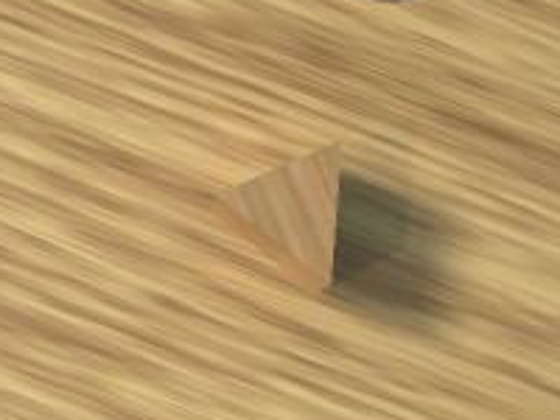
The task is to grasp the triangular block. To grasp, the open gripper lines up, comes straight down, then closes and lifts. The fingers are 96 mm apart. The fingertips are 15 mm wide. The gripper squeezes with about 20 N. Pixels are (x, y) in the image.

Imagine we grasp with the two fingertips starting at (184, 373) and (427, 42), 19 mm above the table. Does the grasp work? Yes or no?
Yes
